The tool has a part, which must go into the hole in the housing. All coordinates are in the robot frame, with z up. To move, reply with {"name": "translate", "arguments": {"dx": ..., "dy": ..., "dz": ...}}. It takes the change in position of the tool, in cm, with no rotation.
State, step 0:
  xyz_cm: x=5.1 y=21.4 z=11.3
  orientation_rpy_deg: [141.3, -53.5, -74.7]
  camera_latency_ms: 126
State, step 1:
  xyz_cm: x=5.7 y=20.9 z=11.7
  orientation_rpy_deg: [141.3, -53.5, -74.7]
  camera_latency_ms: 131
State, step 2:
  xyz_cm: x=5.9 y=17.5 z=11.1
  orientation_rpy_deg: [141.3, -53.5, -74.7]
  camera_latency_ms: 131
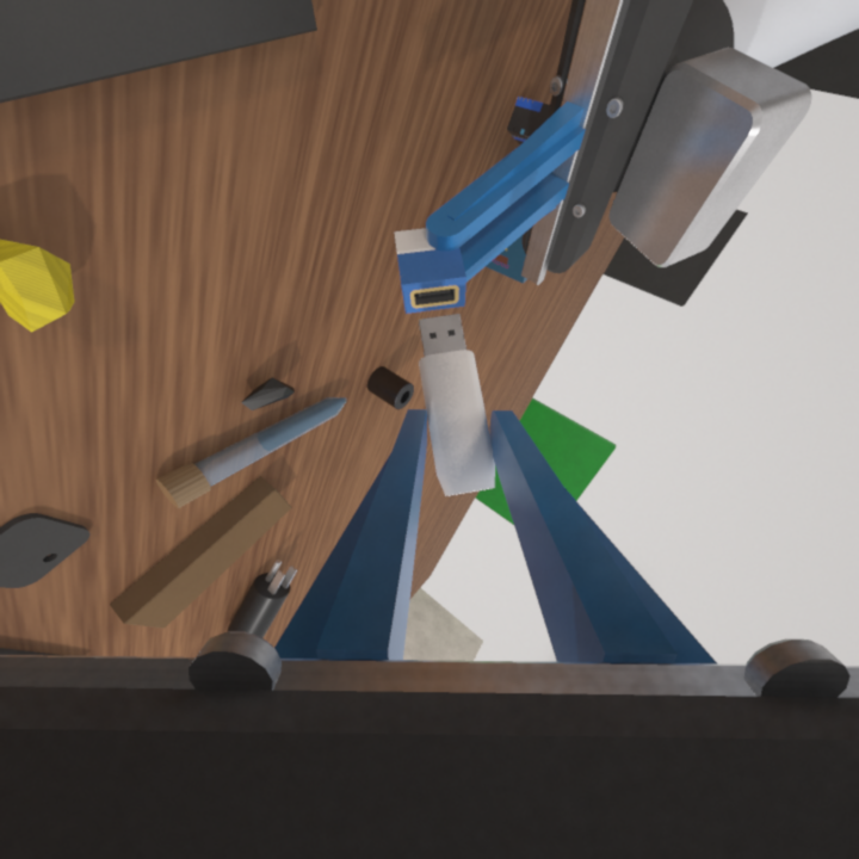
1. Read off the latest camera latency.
131 ms
